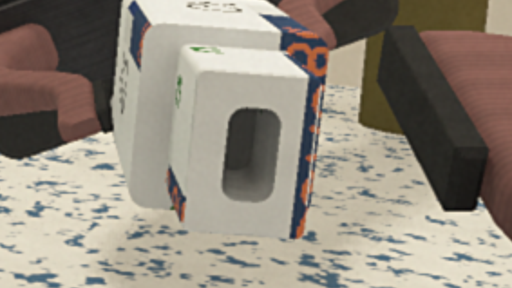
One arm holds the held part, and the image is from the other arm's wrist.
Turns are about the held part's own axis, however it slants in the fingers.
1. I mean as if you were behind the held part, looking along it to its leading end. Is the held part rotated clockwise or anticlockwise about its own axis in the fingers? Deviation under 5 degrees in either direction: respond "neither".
anticlockwise

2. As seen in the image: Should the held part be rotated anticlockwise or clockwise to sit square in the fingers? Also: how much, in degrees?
25 degrees anticlockwise

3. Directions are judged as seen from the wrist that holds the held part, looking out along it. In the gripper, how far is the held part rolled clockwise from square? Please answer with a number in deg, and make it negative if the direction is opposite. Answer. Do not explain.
-25

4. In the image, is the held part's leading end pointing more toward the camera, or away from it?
toward

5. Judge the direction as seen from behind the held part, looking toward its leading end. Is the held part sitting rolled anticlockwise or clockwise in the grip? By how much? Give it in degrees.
25 degrees anticlockwise
